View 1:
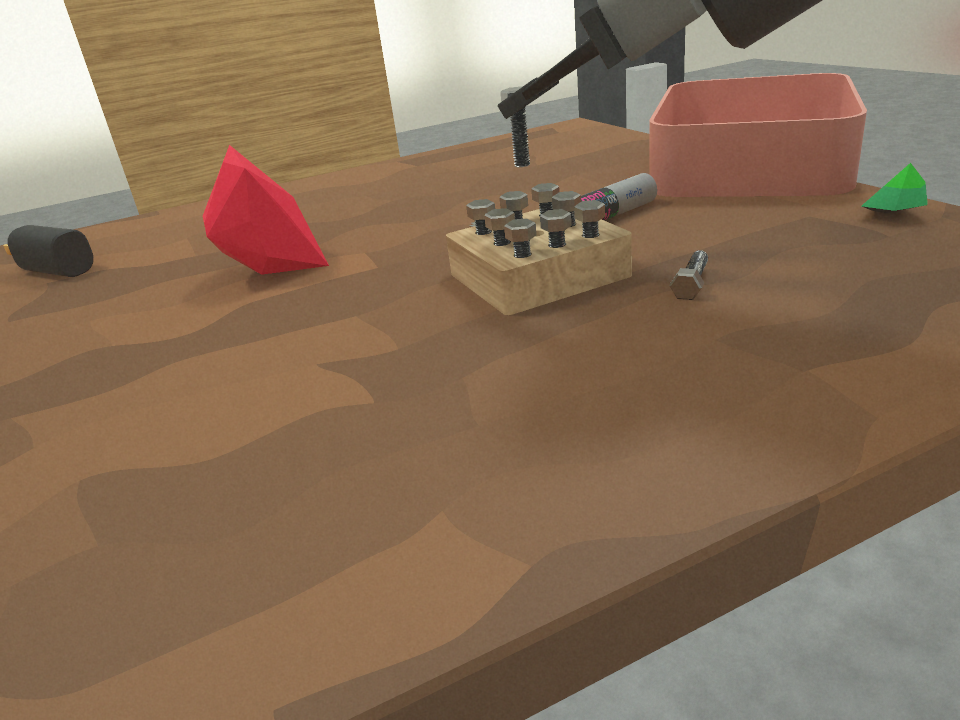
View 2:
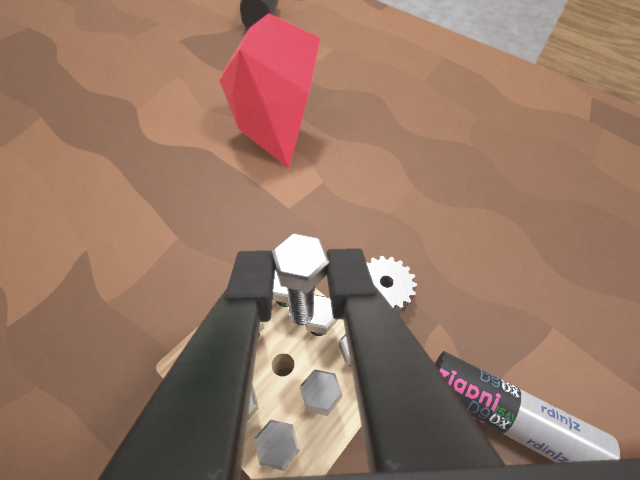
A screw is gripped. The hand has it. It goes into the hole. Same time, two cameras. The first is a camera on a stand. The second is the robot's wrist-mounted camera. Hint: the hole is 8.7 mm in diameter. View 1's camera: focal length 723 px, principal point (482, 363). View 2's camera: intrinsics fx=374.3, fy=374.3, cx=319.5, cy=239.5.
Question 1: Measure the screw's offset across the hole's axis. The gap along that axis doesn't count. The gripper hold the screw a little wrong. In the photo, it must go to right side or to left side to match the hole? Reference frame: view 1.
Right side
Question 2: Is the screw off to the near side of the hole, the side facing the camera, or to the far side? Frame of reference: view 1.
far
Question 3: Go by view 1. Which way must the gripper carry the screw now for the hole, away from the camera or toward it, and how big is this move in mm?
Toward the camera, 9.5 mm.
